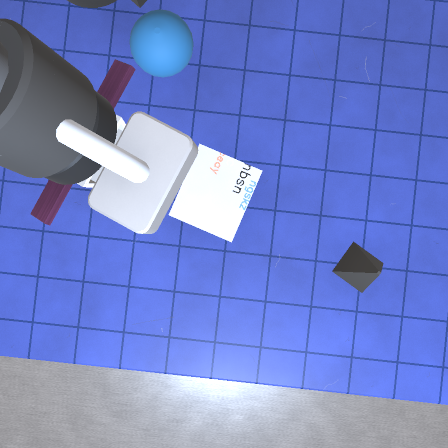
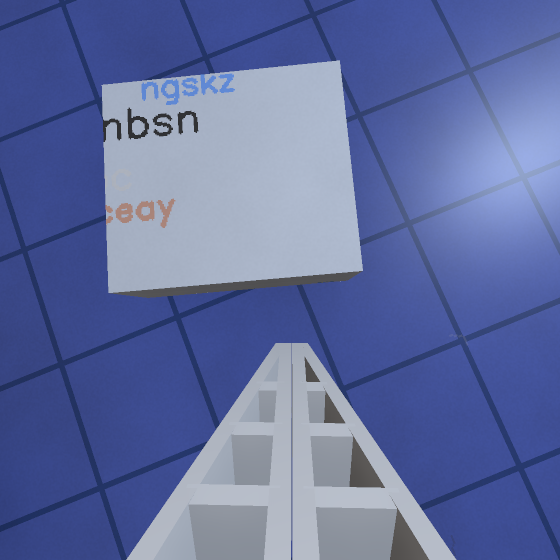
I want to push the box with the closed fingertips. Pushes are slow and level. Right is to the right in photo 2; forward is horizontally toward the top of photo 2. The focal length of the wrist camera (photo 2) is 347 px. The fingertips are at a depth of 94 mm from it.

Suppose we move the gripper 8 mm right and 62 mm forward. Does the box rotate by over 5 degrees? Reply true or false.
true

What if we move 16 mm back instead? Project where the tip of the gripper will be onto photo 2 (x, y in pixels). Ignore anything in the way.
[292, 428]

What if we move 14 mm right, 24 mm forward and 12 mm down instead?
[335, 285]
